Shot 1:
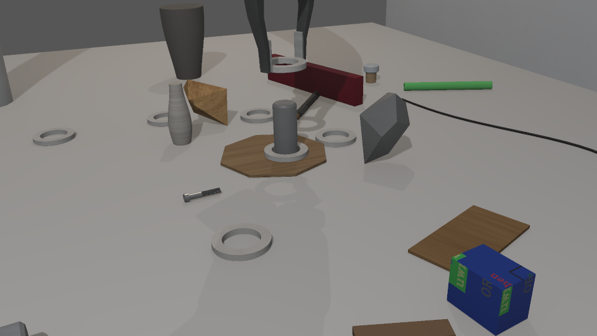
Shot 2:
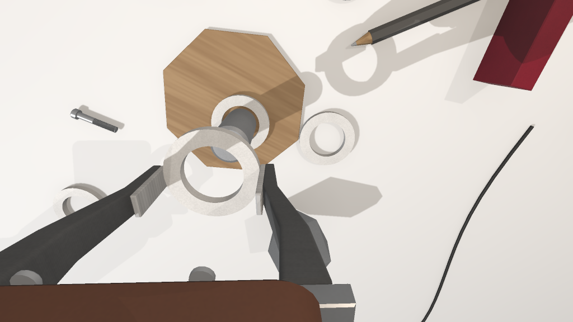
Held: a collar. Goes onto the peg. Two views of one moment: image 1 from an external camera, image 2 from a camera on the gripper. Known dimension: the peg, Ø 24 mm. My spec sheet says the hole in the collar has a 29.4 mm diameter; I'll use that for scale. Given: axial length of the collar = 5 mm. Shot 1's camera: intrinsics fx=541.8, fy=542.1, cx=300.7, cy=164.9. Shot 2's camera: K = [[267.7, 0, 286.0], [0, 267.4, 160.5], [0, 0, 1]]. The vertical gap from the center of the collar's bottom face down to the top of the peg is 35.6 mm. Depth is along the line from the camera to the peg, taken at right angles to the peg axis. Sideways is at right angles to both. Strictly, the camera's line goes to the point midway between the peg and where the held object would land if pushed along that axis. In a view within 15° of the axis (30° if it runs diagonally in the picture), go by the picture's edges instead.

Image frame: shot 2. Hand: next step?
It's lined up and straight, so slide it straight on.
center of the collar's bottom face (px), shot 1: x=283, y=67
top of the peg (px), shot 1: x=284, y=102
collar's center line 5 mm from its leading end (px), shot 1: x=283, y=62
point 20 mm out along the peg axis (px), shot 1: x=283, y=82
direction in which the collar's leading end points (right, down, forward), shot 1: [0.02, 0.91, 0.41]
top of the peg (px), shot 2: x=229, y=145
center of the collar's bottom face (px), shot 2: x=214, y=171
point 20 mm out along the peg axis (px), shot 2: x=222, y=158
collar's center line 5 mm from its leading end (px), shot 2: x=212, y=175
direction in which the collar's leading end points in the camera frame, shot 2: [-0.02, -0.39, 0.92]
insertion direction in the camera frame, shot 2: [-0.02, -0.38, 0.92]
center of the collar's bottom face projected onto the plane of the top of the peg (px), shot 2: x=228, y=146
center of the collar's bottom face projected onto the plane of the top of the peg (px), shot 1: x=284, y=102
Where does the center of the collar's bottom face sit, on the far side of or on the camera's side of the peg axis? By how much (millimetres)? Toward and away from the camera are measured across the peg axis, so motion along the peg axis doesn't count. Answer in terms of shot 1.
camera's side, 0.9 mm
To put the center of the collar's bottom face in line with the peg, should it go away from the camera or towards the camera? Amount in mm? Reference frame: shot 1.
away, 0.9 mm
